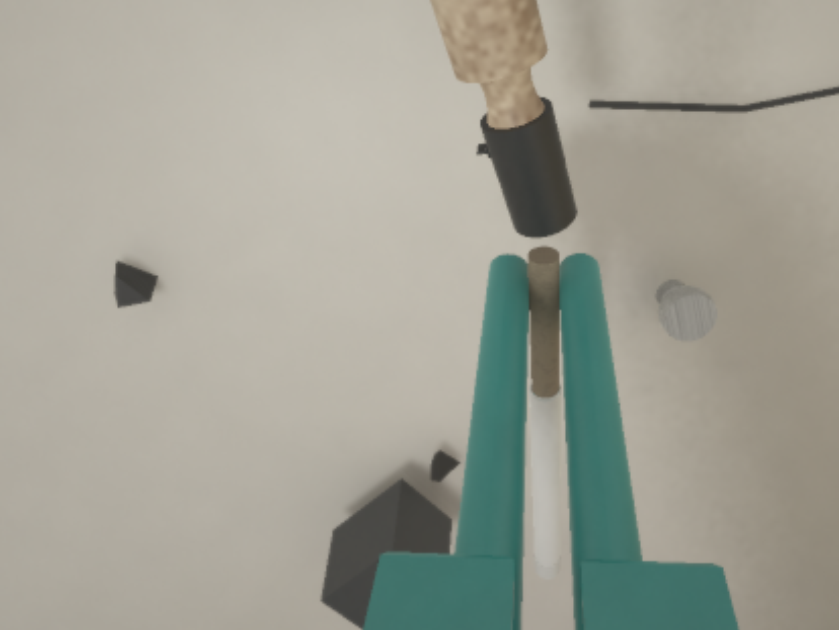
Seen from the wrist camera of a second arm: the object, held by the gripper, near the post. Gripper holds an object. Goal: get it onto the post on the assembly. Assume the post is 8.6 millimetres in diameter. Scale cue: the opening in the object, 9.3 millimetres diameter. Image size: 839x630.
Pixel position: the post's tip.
[543, 255]
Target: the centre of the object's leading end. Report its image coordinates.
[544, 218]
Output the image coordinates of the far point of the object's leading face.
[544, 200]
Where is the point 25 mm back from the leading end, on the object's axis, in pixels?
[521, 135]
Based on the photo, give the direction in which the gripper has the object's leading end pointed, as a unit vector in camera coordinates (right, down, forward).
[0.27, 0.78, 0.57]
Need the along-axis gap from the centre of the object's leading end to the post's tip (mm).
10.6
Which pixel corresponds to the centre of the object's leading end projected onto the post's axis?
[543, 221]
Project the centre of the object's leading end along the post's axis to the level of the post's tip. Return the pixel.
[545, 251]
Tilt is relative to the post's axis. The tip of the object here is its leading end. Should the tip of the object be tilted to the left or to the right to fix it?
The tip should be tilted to the left.
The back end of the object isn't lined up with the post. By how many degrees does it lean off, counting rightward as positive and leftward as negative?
-12°
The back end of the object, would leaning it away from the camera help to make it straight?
Yes
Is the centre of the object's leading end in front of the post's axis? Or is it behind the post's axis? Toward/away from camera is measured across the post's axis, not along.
behind
